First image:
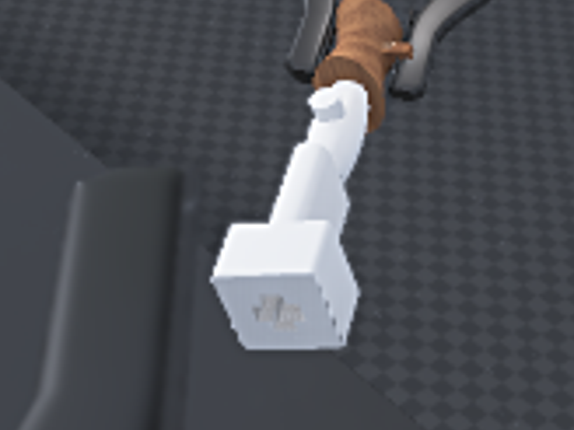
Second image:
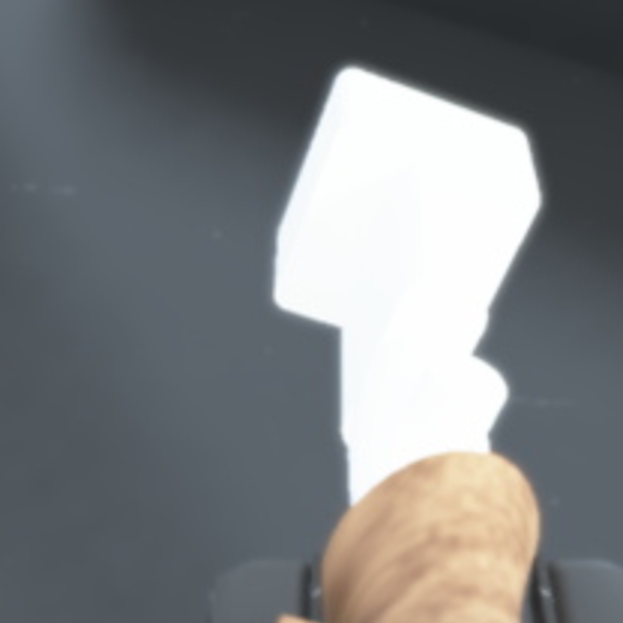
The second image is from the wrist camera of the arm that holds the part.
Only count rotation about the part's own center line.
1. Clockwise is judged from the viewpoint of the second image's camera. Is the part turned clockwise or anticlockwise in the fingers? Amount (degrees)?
21 degrees clockwise
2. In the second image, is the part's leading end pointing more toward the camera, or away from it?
away
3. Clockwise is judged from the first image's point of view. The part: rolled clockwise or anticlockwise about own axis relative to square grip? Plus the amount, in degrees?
21 degrees anticlockwise
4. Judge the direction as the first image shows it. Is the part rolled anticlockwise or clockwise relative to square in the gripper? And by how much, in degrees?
21 degrees anticlockwise
